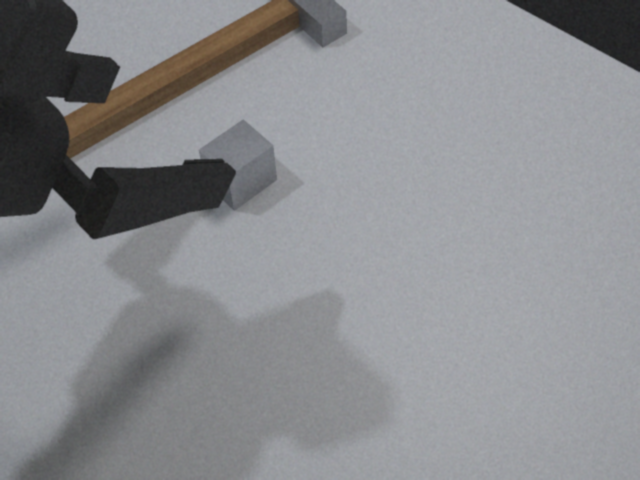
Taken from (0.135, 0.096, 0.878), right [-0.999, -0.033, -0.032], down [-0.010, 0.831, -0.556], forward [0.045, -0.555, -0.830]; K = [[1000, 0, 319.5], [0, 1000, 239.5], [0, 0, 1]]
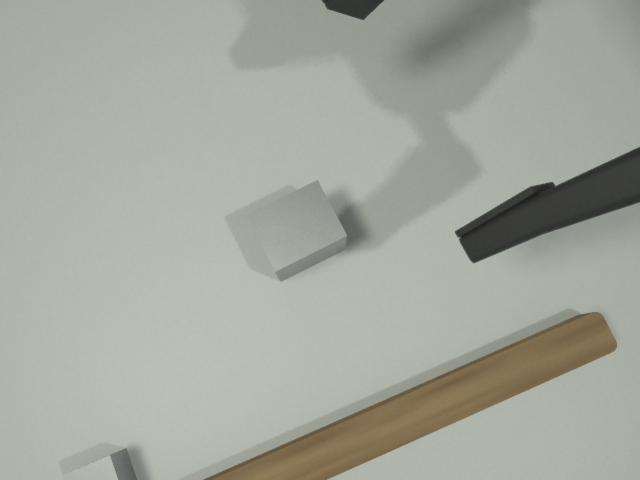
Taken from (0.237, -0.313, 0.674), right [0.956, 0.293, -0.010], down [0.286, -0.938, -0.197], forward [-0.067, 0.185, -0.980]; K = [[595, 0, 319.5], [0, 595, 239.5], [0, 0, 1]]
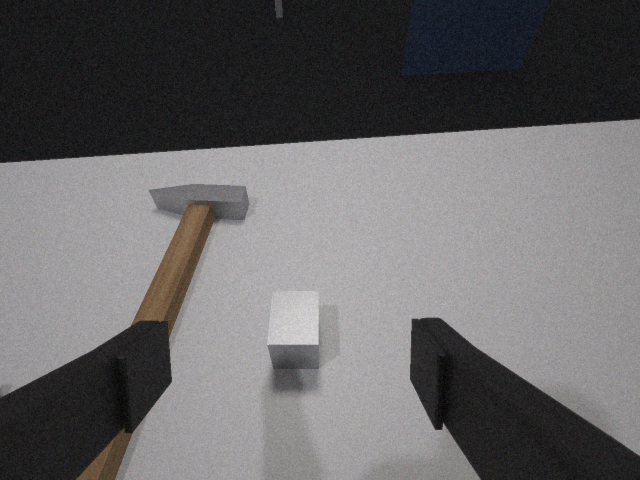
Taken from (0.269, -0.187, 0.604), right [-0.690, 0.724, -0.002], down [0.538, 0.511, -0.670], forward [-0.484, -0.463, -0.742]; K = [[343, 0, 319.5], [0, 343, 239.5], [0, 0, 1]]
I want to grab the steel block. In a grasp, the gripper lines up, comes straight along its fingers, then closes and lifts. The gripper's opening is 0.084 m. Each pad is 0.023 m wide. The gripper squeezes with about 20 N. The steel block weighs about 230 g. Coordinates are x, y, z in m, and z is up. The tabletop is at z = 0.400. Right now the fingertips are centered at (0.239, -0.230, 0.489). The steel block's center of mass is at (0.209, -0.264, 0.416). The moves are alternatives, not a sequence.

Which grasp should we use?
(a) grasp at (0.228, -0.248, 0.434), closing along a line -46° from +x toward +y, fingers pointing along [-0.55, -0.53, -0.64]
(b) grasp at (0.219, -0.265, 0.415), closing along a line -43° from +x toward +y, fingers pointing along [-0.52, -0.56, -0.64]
(b)

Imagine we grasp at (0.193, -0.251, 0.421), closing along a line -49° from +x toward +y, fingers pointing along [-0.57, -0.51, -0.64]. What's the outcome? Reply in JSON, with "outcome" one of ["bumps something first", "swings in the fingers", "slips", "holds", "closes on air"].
{"outcome": "holds"}

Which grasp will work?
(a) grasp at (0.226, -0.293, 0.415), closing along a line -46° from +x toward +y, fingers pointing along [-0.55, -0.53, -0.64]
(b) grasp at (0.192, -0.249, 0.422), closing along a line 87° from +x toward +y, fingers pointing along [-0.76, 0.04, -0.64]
(b)

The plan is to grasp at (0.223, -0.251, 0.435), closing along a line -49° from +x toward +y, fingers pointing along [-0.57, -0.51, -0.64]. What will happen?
The fingers miss it, and close on air.

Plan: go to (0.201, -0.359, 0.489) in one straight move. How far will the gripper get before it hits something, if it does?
All the way

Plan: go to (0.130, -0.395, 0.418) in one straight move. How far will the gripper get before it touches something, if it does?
About 0.179 m

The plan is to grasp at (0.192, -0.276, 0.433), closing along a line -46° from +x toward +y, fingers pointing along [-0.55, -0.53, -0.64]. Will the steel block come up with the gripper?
Yes.

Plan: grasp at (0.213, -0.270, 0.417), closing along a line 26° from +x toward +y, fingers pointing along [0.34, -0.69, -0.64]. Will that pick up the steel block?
Yes

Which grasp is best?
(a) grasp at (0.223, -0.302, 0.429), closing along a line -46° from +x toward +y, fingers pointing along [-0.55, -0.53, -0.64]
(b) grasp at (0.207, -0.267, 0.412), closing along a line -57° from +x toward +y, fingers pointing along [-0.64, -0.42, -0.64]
(b)

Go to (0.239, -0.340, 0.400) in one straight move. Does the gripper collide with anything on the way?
Yes.

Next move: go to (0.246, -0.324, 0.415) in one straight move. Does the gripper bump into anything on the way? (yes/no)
yes
